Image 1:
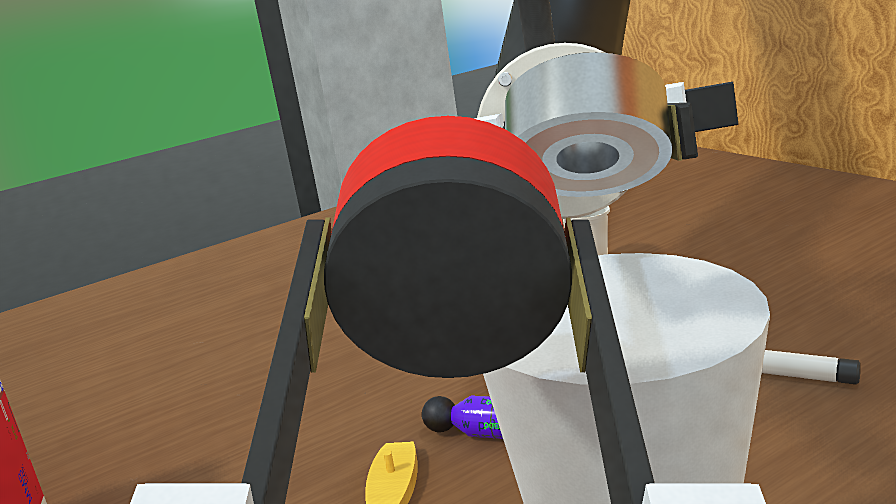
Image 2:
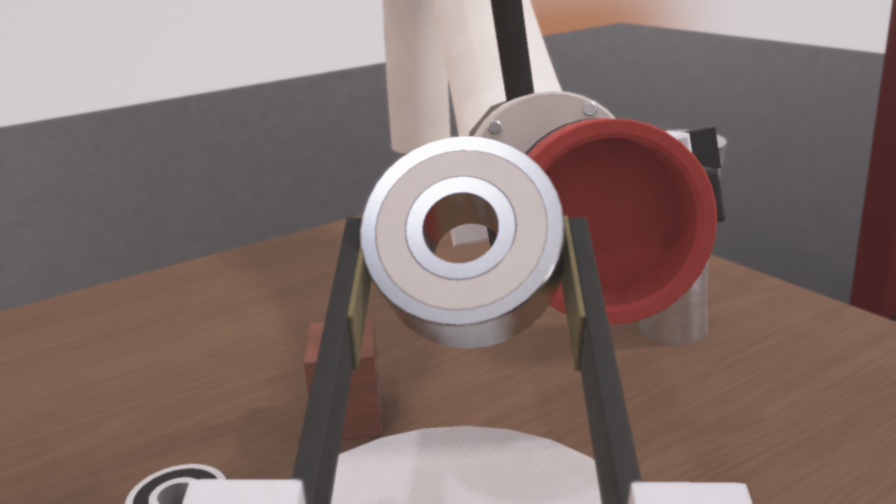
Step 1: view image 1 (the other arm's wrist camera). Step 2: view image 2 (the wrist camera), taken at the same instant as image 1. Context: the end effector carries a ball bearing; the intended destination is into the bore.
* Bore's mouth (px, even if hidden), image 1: (447, 215)
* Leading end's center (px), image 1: (587, 158)
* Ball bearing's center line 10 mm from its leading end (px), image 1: (585, 119)
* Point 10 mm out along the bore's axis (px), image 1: (447, 189)
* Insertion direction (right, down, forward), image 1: [0.00, 0.57, -0.82]
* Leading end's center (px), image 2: (470, 256)
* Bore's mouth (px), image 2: (612, 223)
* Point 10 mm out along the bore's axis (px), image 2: (621, 230)
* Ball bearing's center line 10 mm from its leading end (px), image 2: (463, 237)
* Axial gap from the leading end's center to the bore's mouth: 19.8 mm
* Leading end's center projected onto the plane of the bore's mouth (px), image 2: (469, 241)
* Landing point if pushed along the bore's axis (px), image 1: (601, 206)

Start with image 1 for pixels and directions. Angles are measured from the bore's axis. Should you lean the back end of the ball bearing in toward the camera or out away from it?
away

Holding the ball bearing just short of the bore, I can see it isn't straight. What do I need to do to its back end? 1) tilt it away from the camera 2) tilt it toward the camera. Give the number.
1

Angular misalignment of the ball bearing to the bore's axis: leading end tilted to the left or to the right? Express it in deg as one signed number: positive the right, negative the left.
-6.0

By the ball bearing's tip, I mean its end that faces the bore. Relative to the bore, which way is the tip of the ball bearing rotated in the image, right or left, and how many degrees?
Left, 6.0 degrees
